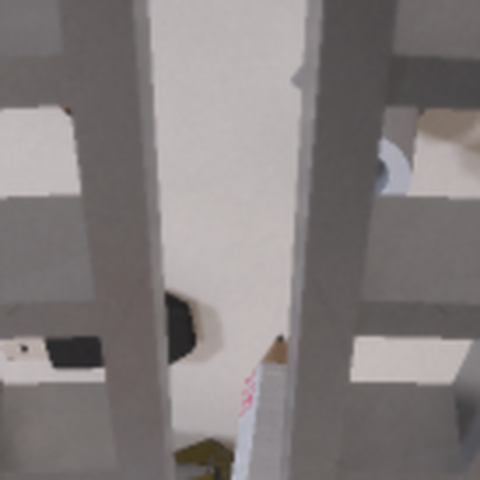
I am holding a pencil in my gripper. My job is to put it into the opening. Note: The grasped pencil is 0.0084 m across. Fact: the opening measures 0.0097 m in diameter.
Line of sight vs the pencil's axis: 34.8 degrees
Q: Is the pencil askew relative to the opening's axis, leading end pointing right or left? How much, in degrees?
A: Left, 3.3 degrees
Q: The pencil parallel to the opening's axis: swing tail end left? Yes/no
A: Yes
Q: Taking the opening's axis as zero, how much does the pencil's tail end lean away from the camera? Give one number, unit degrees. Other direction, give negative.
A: -2.0
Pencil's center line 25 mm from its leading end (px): (268, 441)
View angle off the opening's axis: 29.4 degrees
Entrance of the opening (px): (360, 176)
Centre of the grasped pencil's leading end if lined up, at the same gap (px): (335, 317)
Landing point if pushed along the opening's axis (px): (313, 193)
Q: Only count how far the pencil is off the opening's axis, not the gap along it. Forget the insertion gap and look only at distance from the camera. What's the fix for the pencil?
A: Move it toward the camera.
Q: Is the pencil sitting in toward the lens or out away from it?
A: out
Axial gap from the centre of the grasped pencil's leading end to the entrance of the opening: 43.1 mm
